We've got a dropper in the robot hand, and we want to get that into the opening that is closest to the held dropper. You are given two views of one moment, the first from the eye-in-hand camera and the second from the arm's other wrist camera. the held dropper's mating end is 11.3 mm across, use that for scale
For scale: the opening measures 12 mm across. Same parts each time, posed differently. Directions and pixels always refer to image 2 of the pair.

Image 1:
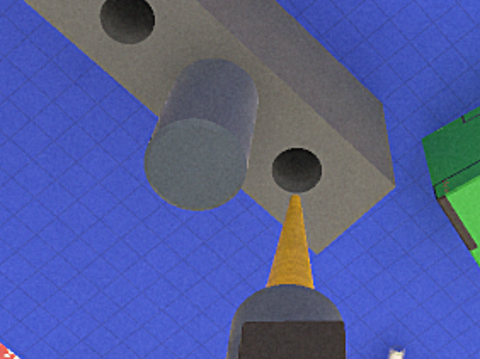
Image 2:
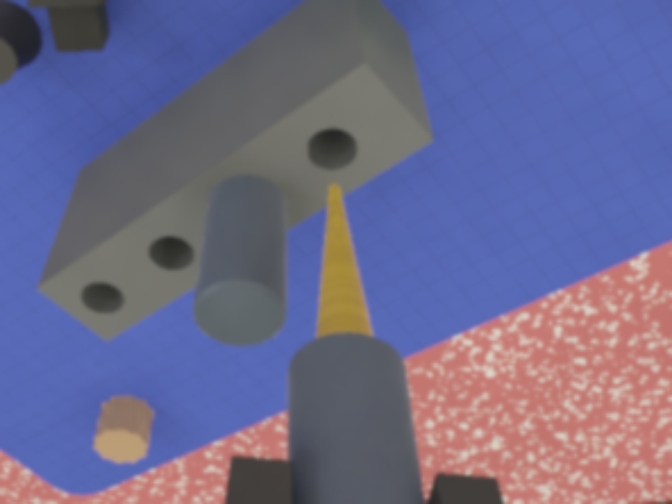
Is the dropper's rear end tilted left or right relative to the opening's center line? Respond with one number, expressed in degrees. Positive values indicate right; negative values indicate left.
0
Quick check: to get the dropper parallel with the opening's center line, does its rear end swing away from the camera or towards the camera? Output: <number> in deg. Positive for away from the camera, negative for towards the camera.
0
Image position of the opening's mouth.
[332, 149]
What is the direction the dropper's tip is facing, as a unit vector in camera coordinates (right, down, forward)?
[0.05, -0.55, 0.84]

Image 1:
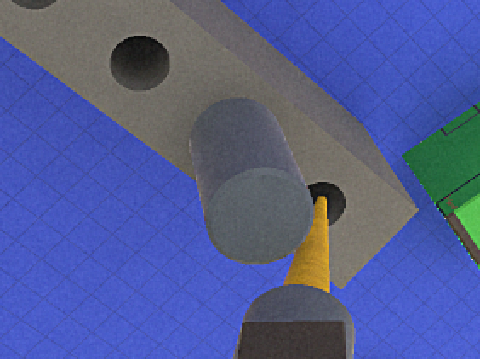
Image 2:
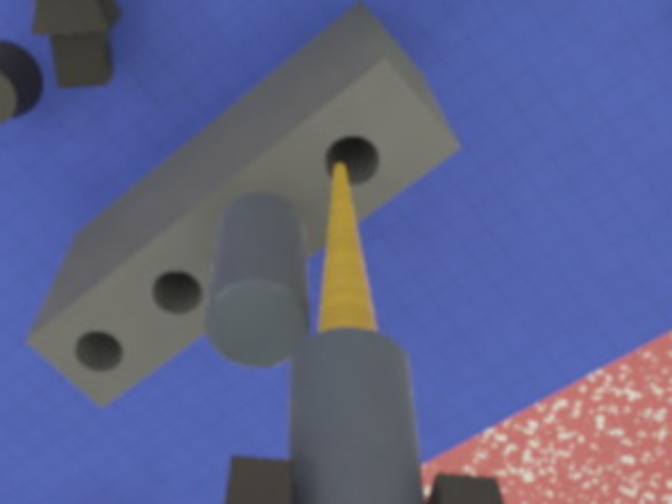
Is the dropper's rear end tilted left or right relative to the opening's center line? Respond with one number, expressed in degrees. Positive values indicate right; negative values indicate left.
-5
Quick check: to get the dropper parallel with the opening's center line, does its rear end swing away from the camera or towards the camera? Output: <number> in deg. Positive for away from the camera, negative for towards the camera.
-16
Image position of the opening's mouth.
[351, 160]
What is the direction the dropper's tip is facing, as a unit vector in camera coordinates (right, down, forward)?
[0.06, -0.61, 0.79]

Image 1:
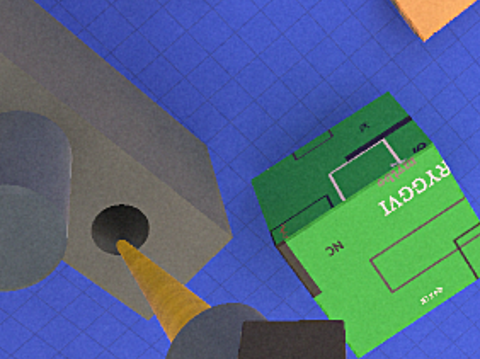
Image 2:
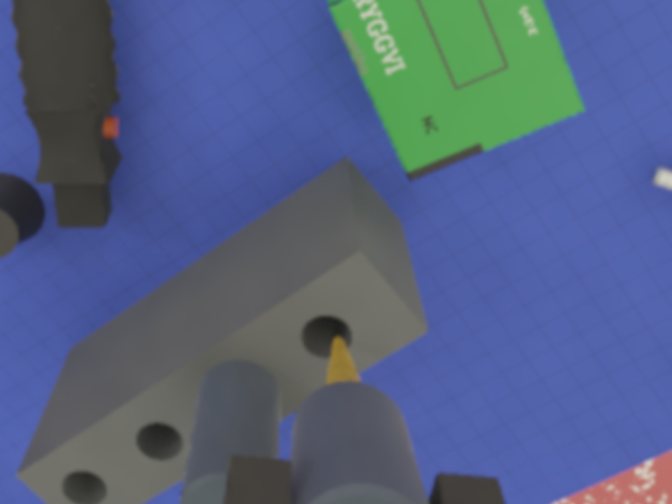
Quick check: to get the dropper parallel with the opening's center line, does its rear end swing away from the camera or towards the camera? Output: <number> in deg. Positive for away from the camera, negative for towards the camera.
18
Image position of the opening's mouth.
[326, 337]
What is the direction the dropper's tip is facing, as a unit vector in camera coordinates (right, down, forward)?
[0.08, -0.05, 1.00]
